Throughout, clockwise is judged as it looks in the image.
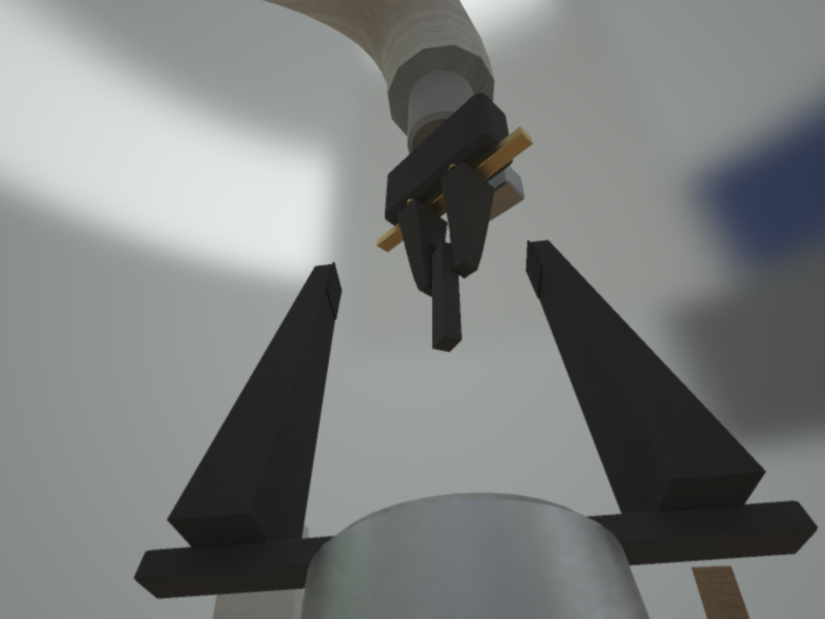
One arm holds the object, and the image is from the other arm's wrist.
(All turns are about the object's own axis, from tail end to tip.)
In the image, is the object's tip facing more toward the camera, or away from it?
toward
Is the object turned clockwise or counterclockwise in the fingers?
counterclockwise
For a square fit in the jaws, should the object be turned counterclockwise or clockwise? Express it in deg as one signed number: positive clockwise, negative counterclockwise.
22
